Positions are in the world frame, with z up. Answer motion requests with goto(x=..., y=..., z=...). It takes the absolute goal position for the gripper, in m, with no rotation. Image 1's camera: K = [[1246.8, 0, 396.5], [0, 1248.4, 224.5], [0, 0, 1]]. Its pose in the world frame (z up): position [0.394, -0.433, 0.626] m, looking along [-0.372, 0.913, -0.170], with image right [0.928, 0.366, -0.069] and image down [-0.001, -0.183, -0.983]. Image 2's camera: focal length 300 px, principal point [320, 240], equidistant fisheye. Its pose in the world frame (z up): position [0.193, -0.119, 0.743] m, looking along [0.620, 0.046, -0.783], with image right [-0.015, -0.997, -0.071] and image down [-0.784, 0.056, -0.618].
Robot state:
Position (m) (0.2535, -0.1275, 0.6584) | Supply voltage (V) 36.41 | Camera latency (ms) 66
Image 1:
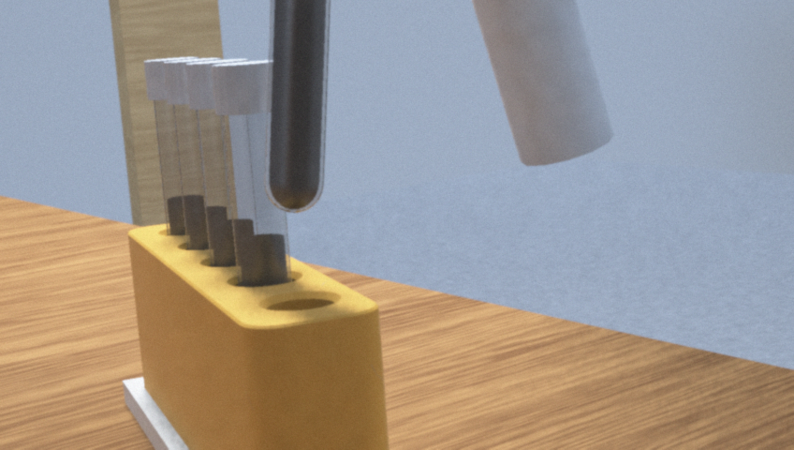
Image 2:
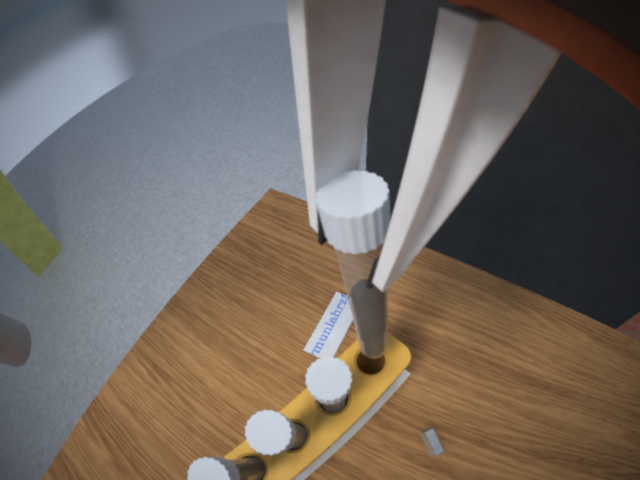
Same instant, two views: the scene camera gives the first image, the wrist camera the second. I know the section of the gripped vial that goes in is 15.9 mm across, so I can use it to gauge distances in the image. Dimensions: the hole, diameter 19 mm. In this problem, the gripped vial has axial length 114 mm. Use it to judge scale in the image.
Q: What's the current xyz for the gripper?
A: (0.2535, -0.1275, 0.6584)

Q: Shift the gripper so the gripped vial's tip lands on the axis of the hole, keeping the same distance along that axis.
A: goto(x=0.2534, y=-0.1276, z=0.6584)

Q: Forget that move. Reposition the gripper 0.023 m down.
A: goto(x=0.2535, y=-0.1275, z=0.6354)
